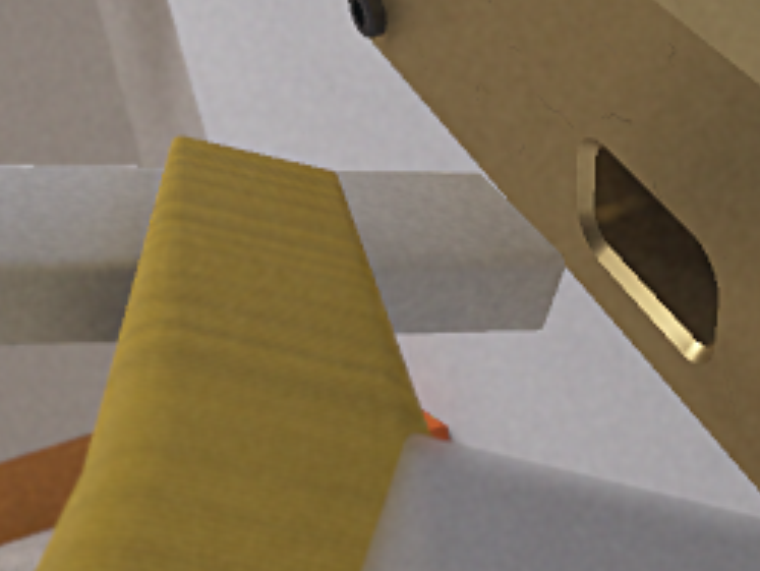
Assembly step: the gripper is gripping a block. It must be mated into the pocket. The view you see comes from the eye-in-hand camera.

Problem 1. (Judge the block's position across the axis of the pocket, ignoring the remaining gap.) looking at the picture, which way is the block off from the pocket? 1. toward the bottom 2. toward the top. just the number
2
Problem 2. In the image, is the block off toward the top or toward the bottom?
Top
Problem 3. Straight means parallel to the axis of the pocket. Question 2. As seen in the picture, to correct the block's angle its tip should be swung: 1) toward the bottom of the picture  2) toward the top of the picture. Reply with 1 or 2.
2
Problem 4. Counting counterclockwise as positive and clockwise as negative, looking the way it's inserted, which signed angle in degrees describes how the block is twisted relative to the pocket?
3°
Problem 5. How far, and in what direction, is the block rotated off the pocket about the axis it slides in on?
3 degrees counterclockwise
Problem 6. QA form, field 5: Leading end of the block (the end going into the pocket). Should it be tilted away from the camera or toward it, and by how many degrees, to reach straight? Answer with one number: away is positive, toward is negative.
-16°
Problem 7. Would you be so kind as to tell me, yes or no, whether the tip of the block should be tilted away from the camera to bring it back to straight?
No
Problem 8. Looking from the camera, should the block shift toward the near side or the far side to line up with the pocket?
Near side
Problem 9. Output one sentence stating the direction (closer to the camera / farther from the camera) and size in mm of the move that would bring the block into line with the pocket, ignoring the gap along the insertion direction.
Move it 3 mm closer to the camera.
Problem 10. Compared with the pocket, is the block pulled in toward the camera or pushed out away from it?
Pushed out
